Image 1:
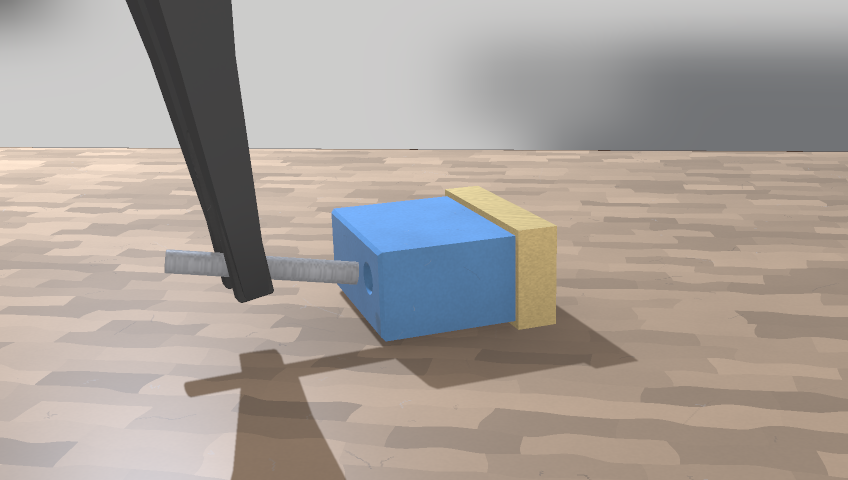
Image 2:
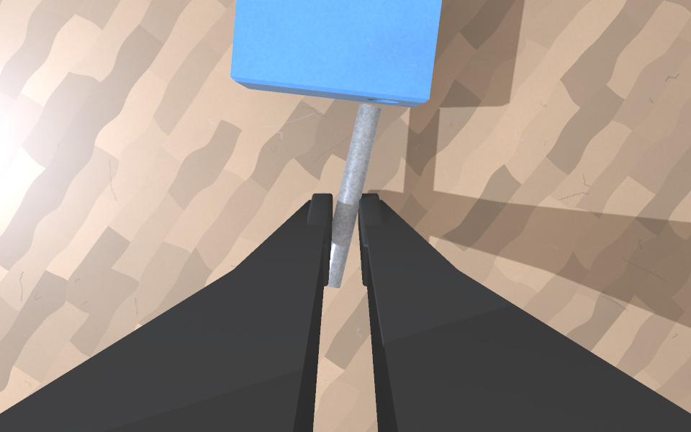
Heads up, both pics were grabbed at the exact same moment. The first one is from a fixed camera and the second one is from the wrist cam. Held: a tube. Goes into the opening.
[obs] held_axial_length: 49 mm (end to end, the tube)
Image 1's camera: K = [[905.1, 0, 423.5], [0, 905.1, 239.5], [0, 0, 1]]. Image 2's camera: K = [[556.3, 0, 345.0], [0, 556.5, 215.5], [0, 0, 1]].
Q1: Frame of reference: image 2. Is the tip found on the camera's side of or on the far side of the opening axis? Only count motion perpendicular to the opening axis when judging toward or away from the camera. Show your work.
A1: Image 2: tip at (370, 107), opening at (382, 100)
Image 1: tip at (357, 273), opening at (368, 278)
Let g be the gap along the axis, d the offset away from image 2's camera, and s the offset to the right in image 2
s ≈ -3.0 mm
In image 2 it looks 2.0 mm out along the axis: 1.0 g + 0.07 d = 2.0
In image 1 it looks -1.7 mm across the axis (down is positive): 0.96 d + 0.27 s = -1.7
Solving: g = 2.1 mm, d = -0.9 mm
Final answer: Camera's side
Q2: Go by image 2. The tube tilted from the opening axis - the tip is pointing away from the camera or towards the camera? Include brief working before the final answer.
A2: If it were straight, the tube would be seen about 87° from end-on
It's seen about 77° from end-on
Its tail end leans 87 - 77 = 10° towards the camera, so its tip points away from the camera
Final answer: Away
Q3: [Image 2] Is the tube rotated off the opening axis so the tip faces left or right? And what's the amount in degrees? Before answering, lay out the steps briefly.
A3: Tip at (370, 107)
30 mm back along its center line: (345, 215)
If it were straight, that would be at (357, 216)
The difference has a component of 12.1 px left
At about 3.66 px/mm, that's 12.1 / 3.66 = 3.3 mm
Its tail end leans asin(3.3 / 30) = 6° that way, so its tip points right
Final answer: 6° right
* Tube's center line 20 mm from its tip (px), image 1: (281, 268)
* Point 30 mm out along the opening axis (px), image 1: (254, 293)
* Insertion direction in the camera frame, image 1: [0.94, -0.12, 0.31]
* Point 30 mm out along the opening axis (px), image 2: (369, 210)
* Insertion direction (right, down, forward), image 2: [0.11, -0.98, -0.14]
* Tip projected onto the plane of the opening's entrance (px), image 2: (371, 99)
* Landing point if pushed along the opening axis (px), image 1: (364, 272)
